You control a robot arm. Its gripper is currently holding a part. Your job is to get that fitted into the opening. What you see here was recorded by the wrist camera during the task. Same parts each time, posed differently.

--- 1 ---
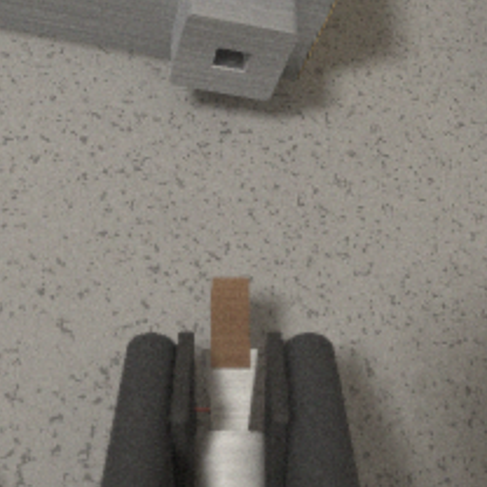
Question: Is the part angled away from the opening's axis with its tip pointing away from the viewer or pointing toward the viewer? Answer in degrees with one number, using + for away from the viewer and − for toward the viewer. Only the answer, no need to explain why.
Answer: -4

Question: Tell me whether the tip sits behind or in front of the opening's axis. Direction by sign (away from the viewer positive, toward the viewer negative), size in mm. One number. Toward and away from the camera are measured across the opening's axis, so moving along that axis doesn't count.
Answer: 4.6

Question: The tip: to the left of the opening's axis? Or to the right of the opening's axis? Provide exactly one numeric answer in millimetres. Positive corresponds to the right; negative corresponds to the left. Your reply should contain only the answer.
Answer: 0.0

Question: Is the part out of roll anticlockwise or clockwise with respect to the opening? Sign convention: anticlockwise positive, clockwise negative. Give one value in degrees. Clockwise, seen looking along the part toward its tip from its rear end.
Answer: 15

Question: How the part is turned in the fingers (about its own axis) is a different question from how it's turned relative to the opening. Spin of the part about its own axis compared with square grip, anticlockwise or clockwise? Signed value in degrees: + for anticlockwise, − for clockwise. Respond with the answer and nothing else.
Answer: 0

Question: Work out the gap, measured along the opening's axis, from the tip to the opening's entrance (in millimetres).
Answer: 44.2 mm

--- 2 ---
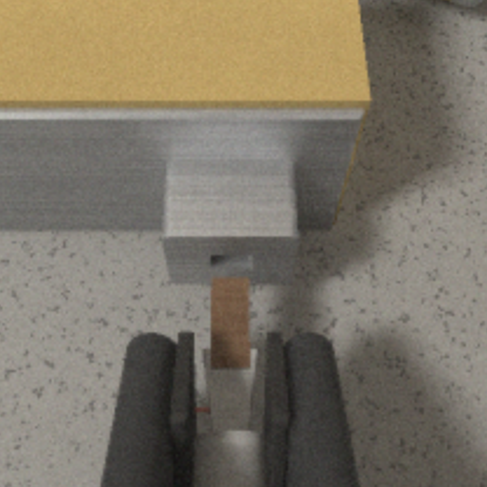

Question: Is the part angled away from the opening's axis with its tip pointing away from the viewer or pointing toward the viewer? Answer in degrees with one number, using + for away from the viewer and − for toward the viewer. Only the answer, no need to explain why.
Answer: 0

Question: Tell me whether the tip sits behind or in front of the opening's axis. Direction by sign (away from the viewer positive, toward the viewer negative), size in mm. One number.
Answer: 0.0

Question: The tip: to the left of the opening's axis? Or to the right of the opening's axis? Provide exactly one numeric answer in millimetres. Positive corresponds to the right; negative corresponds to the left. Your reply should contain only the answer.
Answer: 0.0

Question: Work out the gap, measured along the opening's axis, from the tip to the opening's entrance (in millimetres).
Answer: 3.5 mm

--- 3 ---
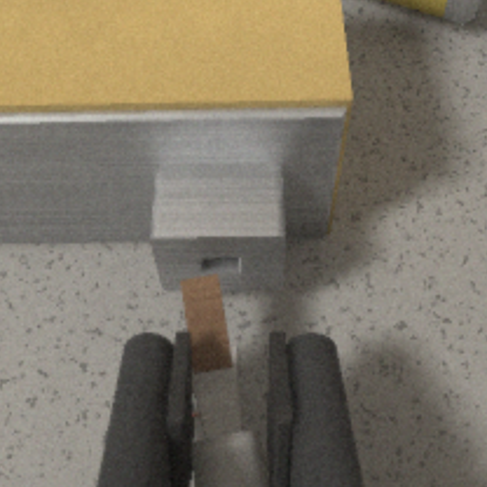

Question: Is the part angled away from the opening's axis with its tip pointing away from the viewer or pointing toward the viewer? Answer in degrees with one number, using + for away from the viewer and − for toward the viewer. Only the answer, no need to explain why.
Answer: -10

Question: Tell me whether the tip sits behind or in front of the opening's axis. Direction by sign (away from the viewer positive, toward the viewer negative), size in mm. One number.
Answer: -2.0

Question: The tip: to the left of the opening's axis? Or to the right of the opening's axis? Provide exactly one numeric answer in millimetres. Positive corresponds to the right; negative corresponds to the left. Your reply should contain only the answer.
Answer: -3.2

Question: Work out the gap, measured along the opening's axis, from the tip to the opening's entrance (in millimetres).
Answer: 3.7 mm

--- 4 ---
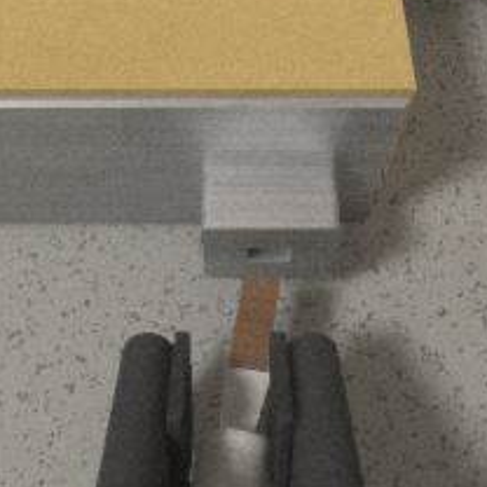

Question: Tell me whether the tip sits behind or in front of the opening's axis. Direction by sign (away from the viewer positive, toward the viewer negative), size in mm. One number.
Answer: 2.7

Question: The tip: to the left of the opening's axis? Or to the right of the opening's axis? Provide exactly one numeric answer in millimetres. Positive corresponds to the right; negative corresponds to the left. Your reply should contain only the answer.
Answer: -1.2

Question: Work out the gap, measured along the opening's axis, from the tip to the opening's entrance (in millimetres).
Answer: 3.8 mm

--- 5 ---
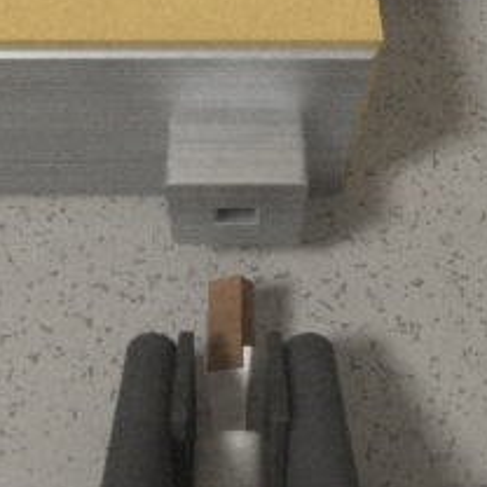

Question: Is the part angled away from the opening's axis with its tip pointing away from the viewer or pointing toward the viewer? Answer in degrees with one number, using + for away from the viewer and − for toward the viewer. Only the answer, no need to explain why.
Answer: -3

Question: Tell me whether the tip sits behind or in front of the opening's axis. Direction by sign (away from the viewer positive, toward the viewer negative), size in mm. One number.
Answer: 8.4

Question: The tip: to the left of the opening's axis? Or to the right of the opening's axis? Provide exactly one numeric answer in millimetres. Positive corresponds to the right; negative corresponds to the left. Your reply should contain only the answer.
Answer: -0.8

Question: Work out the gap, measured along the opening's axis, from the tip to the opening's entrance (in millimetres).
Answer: 7.3 mm

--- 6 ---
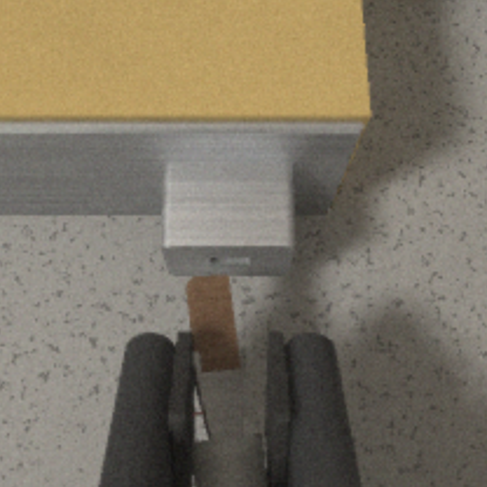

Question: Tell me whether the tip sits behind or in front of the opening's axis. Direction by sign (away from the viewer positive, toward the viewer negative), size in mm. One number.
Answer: -4.9

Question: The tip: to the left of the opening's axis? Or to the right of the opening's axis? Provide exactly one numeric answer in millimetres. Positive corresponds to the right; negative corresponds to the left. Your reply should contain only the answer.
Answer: -3.4

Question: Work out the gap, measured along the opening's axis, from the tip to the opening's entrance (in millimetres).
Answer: 4.0 mm

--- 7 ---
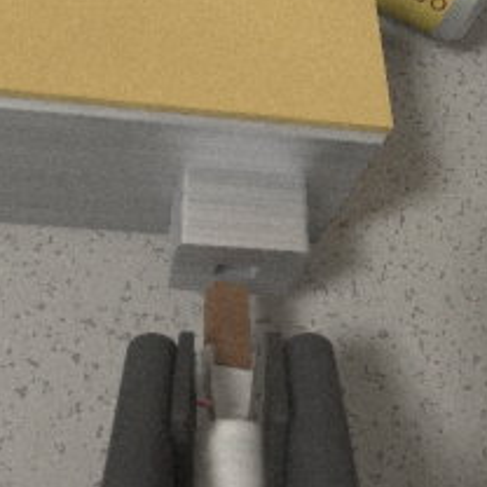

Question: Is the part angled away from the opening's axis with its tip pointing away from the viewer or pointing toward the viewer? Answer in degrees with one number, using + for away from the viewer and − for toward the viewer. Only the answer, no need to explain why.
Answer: 10

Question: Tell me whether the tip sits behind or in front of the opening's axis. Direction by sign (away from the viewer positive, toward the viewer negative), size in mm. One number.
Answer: 0.9

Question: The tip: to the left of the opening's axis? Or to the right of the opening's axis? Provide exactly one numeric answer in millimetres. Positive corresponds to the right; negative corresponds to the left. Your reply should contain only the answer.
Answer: -1.5

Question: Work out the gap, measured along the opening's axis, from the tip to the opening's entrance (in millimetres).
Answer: 2.8 mm

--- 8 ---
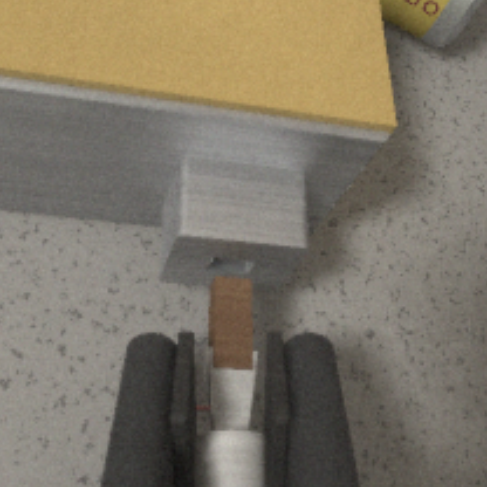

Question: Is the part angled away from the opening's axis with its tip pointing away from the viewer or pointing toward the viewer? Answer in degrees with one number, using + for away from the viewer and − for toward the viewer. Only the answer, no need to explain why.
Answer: 0

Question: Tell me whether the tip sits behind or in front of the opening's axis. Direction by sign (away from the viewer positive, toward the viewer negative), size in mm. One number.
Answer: 0.1

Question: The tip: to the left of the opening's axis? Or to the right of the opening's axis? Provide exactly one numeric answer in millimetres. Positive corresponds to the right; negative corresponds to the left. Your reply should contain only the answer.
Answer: -0.1

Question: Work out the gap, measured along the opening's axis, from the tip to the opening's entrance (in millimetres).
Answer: 2.8 mm
